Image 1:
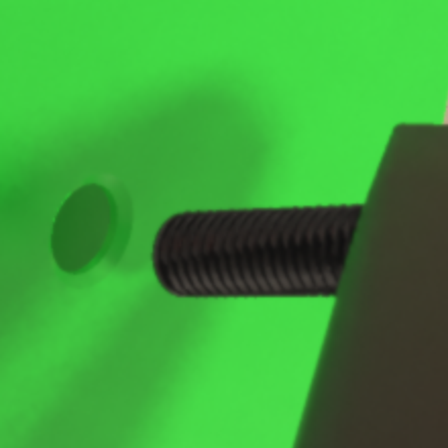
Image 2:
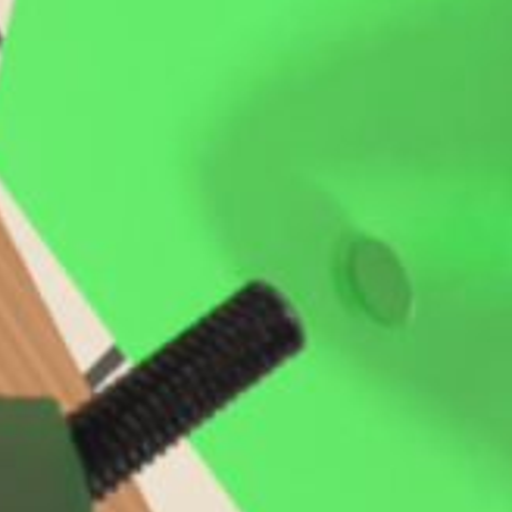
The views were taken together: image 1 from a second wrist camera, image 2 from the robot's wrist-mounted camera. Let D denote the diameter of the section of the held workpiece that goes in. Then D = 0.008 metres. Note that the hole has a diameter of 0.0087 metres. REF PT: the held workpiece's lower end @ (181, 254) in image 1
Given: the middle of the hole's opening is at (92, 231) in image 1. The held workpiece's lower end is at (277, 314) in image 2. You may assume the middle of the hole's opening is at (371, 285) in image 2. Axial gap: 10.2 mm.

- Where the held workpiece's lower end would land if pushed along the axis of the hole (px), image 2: (364, 277)
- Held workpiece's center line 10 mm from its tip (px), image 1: (260, 252)
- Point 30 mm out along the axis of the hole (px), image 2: (100, 403)
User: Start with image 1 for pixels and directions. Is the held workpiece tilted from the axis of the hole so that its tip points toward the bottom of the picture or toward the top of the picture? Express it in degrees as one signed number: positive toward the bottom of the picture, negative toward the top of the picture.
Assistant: 12
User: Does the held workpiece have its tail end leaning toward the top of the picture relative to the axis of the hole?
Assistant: Yes
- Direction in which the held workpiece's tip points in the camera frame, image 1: [-0.82, 0.13, 0.56]
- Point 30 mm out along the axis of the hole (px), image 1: (347, 304)
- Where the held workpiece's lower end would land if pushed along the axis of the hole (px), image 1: (99, 230)
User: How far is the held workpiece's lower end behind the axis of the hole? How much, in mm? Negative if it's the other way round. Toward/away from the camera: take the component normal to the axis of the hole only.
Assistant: 1.0
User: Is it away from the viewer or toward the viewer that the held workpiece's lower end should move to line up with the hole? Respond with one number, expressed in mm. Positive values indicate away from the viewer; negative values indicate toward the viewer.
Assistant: -1.0
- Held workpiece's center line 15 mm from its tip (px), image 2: (147, 410)
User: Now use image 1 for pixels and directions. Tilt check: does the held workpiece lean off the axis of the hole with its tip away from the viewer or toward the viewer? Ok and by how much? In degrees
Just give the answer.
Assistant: Away, 9°
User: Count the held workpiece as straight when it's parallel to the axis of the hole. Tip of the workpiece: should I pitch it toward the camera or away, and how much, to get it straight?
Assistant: Toward, 9°
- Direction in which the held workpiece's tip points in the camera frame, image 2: [0.77, -0.51, 0.38]
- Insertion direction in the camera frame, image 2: [0.81, -0.29, 0.50]
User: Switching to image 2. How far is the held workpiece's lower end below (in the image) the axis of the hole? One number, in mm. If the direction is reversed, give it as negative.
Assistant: -0.9
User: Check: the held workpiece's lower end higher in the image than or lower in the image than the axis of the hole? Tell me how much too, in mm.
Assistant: Higher, 0.9 mm
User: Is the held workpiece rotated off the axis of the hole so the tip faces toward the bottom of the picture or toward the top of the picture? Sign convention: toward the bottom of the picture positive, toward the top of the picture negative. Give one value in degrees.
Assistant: -12
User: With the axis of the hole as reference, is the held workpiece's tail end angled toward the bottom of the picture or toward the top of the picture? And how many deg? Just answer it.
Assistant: Down, 12°
